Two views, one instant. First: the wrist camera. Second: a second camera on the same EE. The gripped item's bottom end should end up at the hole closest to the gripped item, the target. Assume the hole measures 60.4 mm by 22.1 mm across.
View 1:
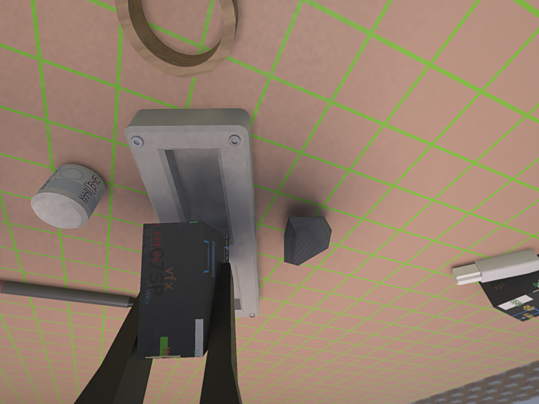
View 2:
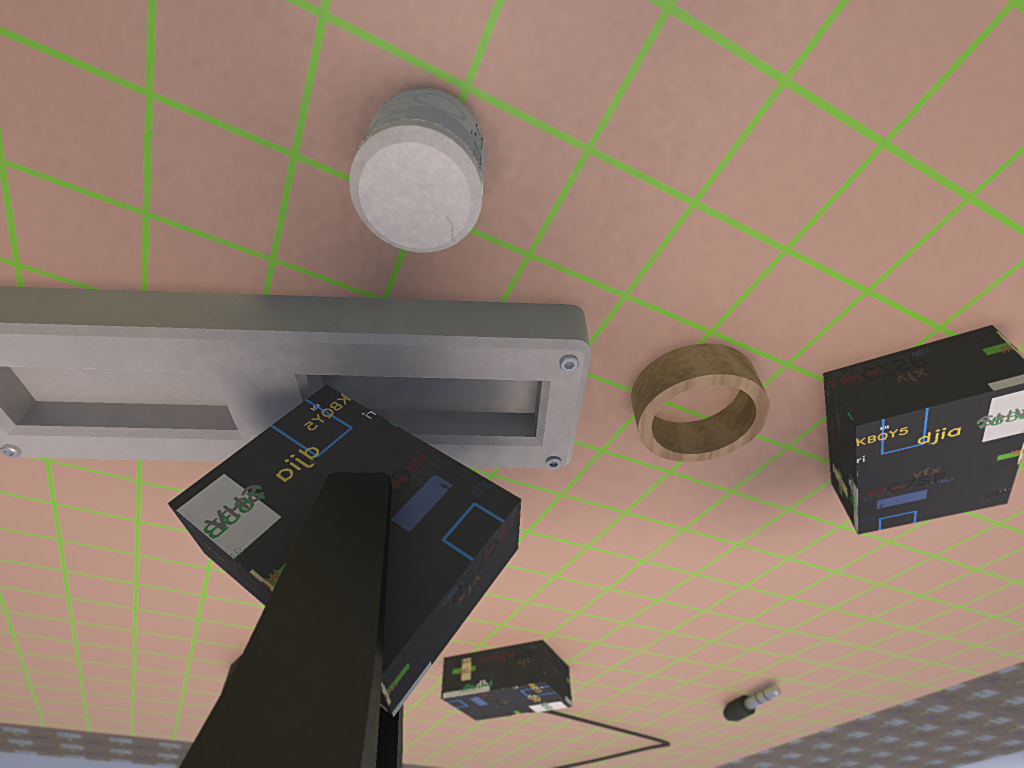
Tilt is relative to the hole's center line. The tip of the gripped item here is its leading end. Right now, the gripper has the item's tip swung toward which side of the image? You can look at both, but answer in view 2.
Right
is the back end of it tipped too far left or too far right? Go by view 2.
left
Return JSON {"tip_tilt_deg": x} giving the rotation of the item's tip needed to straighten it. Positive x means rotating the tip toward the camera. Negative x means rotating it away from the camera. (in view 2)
{"tip_tilt_deg": -8}
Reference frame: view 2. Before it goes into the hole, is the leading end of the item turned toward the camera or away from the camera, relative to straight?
toward
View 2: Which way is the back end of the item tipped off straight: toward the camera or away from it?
The back end is tipped away from the camera.
